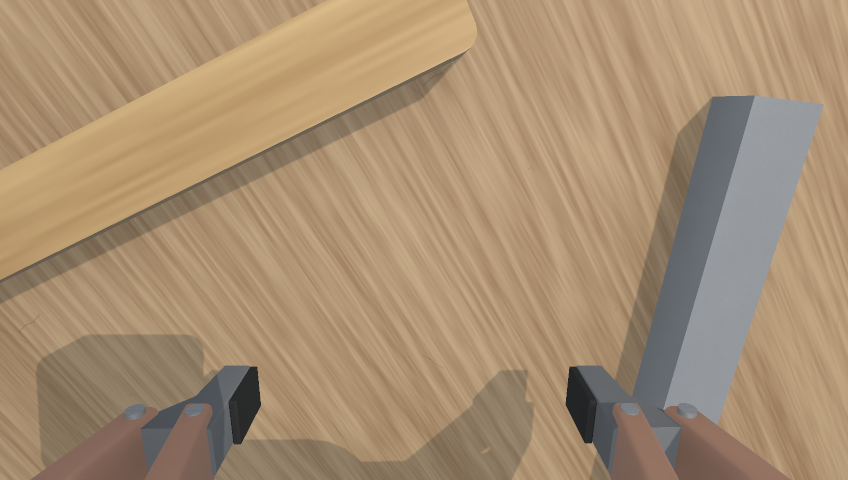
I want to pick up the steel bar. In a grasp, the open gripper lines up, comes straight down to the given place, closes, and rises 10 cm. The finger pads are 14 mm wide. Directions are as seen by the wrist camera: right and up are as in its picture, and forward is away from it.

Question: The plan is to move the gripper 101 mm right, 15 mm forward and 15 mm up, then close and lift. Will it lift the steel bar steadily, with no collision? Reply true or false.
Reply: true

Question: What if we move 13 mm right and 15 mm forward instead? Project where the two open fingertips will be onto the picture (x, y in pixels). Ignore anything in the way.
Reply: (311, 372) and (589, 372)

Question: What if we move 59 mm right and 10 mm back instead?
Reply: (449, 396) and (777, 395)

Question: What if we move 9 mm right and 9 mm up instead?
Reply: (288, 358) and (595, 358)

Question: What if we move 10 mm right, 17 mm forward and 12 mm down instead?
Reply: (305, 405) and (581, 405)
